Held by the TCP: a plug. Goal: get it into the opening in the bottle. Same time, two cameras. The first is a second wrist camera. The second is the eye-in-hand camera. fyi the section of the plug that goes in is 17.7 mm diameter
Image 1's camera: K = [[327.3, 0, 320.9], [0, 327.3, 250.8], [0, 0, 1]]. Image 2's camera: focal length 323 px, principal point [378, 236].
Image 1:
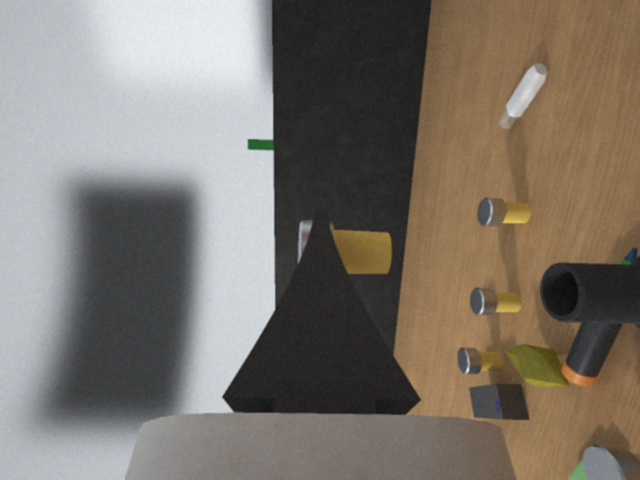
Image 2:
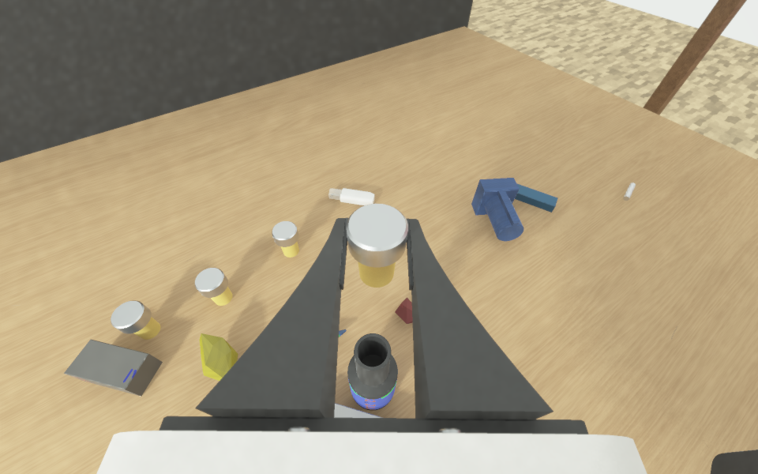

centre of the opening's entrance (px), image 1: [559, 292]
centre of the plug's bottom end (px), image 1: [386, 252]
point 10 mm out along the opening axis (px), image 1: [534, 291]
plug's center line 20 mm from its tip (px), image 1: [338, 251]
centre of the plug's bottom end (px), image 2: [376, 272]
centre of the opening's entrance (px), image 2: [372, 351]
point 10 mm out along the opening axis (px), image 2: [372, 345]
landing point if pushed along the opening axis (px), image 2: [375, 327]
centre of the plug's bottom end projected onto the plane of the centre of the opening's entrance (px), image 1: [546, 257]
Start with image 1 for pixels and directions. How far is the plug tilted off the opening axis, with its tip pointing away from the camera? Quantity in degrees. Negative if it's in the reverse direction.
0
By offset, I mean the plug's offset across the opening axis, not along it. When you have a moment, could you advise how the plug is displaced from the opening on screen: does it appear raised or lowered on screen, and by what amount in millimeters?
Raised, 13.8 mm
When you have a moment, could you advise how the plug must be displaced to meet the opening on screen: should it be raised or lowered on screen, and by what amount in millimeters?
Lowered, 13.8 mm
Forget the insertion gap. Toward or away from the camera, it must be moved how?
Toward the camera
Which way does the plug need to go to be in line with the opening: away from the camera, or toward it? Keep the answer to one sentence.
It needs to go toward the camera.
